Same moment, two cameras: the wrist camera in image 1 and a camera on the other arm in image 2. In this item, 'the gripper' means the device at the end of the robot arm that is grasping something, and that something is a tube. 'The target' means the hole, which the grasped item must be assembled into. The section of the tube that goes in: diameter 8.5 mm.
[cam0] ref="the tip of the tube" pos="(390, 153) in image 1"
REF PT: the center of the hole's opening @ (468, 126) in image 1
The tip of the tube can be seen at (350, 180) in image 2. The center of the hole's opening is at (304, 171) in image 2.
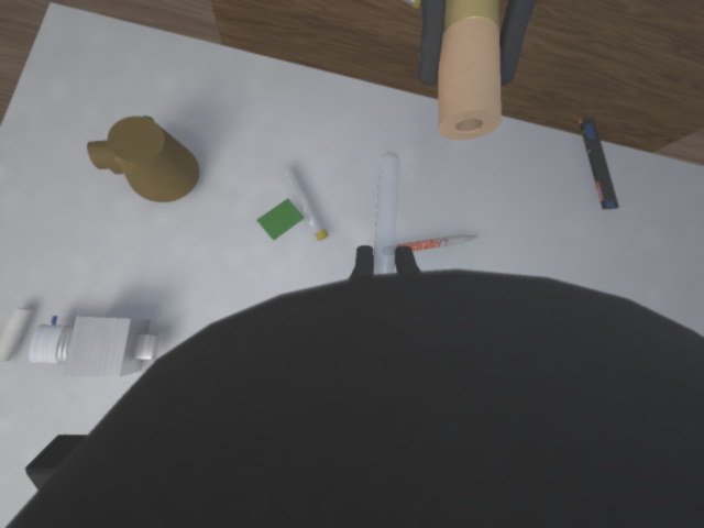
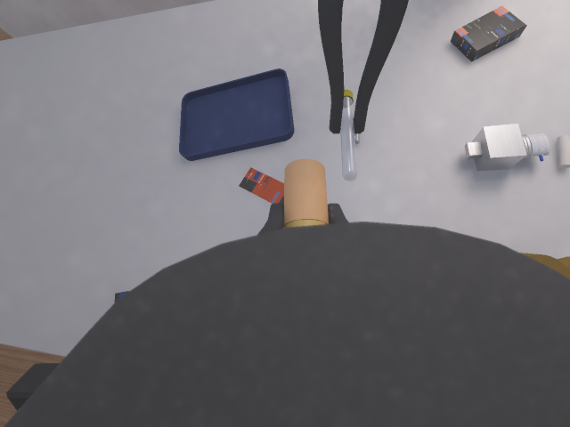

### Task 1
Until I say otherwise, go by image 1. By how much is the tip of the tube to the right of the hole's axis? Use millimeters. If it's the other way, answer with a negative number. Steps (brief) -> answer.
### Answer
Tip at (390, 153), hole at (468, 126)
Gap along the axis ≈ 3.7 mm
Pushed straight in, it lands at (390, 144)
Its miss has a component of 78.6 px to the left
Scale that way ≈ 2.71 px/mm
Offset = 78.6 / 2.71 = 29.0 mm
Answer: -29.0
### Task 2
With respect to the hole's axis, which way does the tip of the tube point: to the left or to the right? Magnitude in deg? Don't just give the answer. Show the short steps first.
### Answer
Tip at (390, 153)
30 mm back along its center line: (386, 227)
If it were straight, that would be at (389, 227)
The difference has a component of 3.7 px to the left
At about 2.53 px/mm, that's 3.7 / 2.53 = 1.5 mm
Its back end leans asin(1.5 / 30) = 3° that way, so its tip points to the right
Answer: 3° right
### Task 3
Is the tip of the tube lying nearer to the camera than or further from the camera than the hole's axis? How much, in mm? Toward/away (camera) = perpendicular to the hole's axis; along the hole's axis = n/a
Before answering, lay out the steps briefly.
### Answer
Image 1: tip at (390, 153), hole at (468, 126)
Image 2: tip at (350, 180), hole at (304, 171)
Let g be the gap along the axis, d the offset away from image 1's camera, and s the offset to the right in image 1
s ≈ -29.0 mm
In image 1 it looks 5.6 mm out along the axis: 0.89 g + 0.44 d + 0.06 s = 5.6
In image 2 it looks -5.9 mm out along the axis: 0.82 g - 0.55 d + 0.14 s = -5.9
Solving: g = 3.8 mm, d = 9.0 mm
Answer: 9.0 mm further
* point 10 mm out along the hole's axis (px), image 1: (469, 153)
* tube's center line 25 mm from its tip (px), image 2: (348, 145)
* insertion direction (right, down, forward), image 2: [0.00, 0.91, -0.42]
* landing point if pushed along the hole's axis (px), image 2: (350, 185)
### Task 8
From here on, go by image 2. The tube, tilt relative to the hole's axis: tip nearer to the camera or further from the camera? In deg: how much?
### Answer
1° nearer
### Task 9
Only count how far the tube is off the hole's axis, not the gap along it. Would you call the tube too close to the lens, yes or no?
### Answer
No
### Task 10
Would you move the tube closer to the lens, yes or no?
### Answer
Yes
